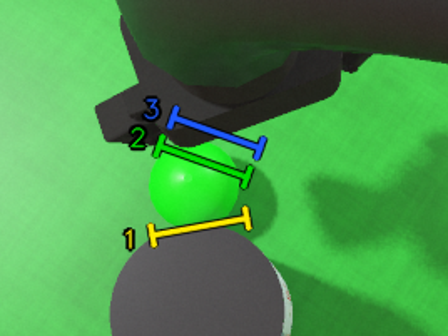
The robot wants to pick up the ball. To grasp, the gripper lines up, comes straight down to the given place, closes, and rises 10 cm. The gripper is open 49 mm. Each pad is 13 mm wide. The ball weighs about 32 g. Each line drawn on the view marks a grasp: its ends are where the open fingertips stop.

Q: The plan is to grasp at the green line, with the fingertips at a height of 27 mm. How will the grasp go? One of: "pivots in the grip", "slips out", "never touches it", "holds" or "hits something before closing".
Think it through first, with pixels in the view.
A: Open fingertips: [159, 145] and [247, 177]
Way in: clear.
The fingers overlap it by 19 mm from their tips.
Width at the pads: 43 mm
Once gripped, the pads press on it about 20° from head-on.
Weight: about 32 g
Center of mass: [194, 184], 13 mm horizontally from the middle of where it's gripped
The pads can hold that.
Answer: holds
